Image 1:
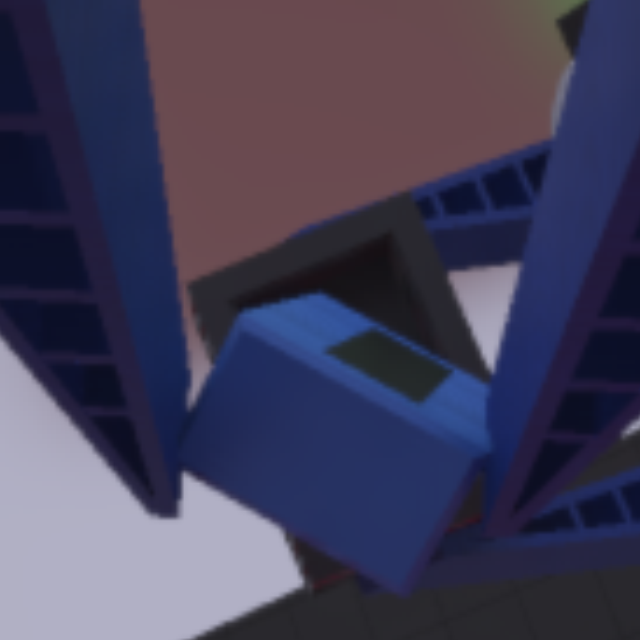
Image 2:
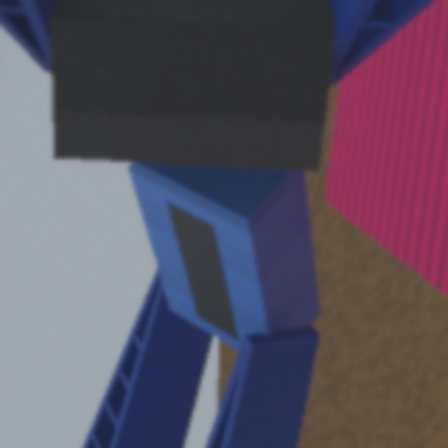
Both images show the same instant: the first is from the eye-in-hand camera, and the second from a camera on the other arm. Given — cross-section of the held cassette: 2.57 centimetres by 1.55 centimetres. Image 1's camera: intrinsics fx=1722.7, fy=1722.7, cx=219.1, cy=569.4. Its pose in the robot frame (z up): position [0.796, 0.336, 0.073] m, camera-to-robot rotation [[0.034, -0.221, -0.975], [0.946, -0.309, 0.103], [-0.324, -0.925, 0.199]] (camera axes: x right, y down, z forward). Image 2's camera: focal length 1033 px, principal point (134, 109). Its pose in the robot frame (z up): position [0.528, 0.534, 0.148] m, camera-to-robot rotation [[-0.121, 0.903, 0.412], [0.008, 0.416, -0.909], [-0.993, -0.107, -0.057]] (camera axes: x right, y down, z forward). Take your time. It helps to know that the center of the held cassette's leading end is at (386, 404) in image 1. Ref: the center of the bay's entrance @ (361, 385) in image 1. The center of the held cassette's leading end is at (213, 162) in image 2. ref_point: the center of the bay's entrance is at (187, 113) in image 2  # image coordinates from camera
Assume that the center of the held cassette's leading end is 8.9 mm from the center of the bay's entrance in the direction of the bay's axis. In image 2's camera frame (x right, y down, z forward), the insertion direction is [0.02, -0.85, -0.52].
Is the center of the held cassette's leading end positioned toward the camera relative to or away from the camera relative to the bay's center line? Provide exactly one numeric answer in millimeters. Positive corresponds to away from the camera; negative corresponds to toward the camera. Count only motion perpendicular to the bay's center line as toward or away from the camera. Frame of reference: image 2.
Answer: -0.6
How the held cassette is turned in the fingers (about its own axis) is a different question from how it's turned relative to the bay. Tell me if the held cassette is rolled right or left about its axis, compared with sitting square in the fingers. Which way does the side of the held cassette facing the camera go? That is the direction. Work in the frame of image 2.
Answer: Right
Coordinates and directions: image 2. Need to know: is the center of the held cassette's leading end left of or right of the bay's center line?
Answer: Right
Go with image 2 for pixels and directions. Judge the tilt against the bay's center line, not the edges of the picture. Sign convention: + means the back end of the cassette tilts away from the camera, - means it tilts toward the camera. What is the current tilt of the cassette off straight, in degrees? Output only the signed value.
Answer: +16
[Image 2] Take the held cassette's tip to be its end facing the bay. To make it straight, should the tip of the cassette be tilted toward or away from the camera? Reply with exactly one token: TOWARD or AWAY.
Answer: AWAY
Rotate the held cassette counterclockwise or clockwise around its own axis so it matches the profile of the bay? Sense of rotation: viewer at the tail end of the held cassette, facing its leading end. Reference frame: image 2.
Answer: Clockwise
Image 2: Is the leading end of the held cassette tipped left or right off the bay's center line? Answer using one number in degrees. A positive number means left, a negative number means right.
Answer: 10
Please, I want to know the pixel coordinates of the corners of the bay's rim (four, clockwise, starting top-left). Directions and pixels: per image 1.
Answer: (235, 303), (389, 238), (489, 468), (332, 533)
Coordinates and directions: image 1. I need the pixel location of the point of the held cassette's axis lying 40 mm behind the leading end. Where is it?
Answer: (333, 448)
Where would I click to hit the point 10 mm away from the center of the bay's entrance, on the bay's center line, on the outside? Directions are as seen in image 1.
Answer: (365, 368)
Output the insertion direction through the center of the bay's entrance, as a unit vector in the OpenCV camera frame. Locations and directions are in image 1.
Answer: [0.04, 0.08, 1.00]
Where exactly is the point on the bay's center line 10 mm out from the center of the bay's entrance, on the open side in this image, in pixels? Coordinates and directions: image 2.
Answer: (184, 164)
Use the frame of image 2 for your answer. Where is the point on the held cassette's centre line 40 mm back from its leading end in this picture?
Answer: (240, 294)
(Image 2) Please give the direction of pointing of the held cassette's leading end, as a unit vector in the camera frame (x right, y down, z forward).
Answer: [-0.19, -0.68, -0.71]
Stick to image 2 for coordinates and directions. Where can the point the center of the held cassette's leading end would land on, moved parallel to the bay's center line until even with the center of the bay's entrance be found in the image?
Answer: (216, 117)
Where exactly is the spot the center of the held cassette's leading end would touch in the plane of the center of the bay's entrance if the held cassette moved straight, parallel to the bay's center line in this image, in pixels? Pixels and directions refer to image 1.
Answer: (382, 418)
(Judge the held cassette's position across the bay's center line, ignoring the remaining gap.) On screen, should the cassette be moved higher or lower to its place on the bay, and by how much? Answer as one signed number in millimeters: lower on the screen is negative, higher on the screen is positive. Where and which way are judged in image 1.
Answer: +4.1 mm
